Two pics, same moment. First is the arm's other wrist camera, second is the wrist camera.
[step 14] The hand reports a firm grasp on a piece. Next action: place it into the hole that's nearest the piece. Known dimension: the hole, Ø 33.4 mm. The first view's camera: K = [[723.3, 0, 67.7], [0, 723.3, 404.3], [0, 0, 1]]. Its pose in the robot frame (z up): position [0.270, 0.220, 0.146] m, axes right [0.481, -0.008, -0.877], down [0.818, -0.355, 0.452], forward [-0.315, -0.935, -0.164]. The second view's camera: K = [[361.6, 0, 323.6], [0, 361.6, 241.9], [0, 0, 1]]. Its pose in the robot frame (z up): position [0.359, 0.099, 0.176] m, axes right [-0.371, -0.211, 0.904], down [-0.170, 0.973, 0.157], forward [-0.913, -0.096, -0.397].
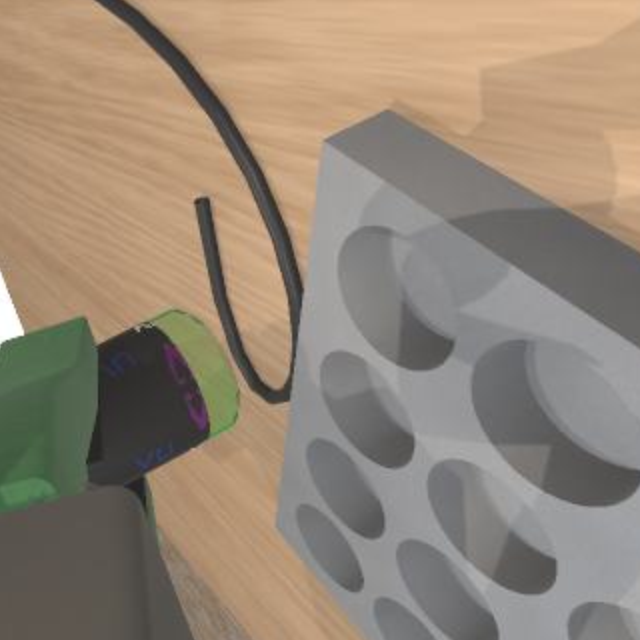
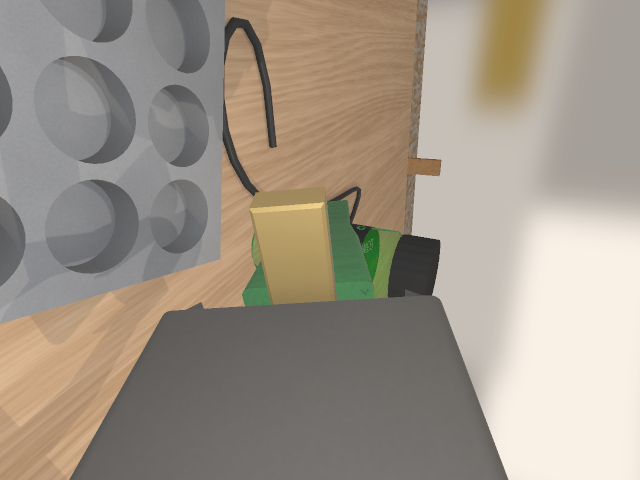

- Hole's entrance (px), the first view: (392, 300)
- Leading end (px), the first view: (206, 365)
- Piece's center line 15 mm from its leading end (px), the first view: (141, 398)
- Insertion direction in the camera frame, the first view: [0.88, -0.45, 0.16]
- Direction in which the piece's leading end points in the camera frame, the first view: [0.88, -0.44, 0.18]
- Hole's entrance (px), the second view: (181, 216)
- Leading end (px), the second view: (267, 242)
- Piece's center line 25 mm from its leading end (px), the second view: (322, 253)
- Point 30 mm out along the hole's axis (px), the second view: (235, 226)
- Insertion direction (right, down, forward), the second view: [-0.90, -0.16, 0.40]
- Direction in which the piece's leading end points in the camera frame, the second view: [-0.90, -0.17, 0.40]
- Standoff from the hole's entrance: 43.5 mm
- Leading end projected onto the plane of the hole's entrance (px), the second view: (188, 227)
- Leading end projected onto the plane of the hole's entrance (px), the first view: (383, 272)
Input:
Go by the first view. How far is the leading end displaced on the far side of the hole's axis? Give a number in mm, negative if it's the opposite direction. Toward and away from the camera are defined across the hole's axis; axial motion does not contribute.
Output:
-2.2
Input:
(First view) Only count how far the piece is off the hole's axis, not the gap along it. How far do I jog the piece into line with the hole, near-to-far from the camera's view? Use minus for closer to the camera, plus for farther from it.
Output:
+2.2 mm
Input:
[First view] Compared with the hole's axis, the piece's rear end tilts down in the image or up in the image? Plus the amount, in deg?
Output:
0°
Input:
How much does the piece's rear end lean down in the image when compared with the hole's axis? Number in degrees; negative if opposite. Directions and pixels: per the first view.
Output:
0
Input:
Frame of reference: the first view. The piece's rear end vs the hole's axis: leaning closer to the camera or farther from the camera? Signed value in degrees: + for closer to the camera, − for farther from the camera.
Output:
1
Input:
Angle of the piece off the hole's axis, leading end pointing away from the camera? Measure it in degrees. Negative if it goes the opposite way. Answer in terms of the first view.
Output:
1
